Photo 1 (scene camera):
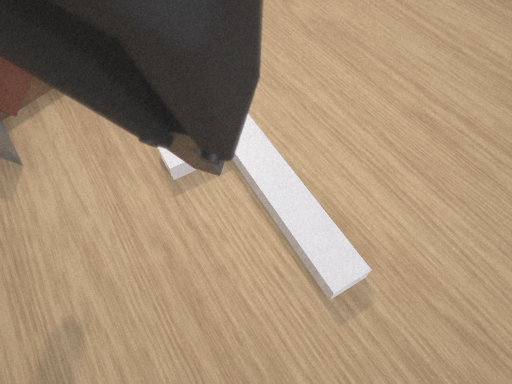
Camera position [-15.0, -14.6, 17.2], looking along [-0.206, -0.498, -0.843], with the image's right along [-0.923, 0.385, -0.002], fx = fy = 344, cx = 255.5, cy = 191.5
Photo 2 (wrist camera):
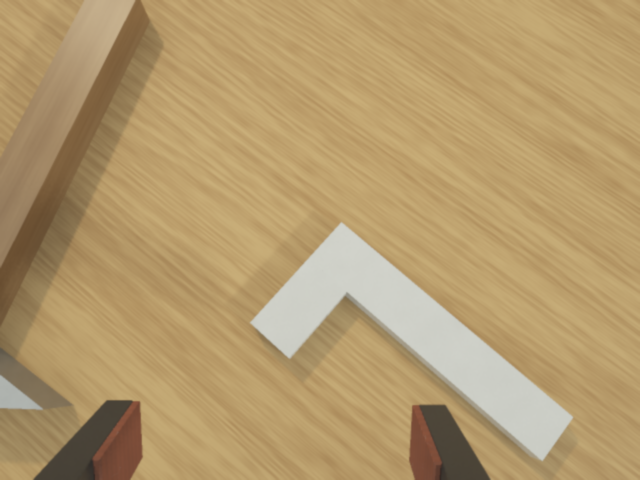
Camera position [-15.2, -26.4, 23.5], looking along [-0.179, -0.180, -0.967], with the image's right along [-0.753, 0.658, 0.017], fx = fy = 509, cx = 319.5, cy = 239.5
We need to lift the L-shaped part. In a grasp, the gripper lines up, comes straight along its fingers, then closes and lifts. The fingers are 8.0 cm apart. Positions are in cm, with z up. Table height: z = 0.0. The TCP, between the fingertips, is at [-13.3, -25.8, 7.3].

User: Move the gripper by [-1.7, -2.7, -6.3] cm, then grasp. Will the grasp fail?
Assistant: Yes
